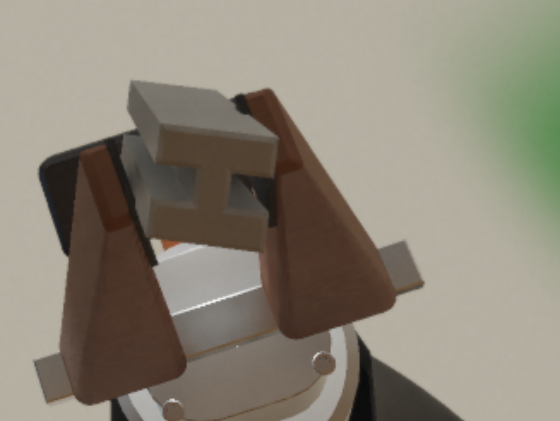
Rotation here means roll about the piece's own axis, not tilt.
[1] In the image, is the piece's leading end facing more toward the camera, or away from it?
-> Toward

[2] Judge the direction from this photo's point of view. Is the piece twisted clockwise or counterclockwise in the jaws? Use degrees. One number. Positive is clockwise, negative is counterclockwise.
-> 26
